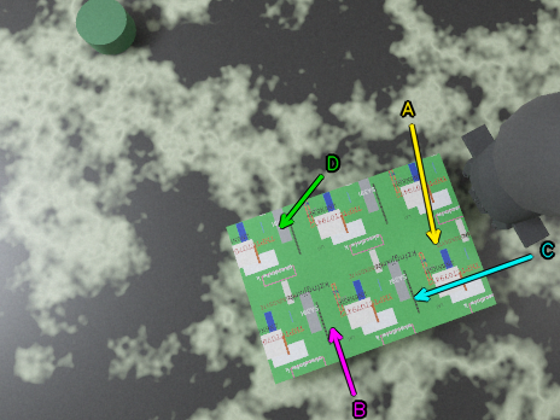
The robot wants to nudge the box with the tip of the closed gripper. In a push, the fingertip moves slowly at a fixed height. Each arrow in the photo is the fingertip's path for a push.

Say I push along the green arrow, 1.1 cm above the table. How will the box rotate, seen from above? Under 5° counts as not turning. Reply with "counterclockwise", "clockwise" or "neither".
counterclockwise
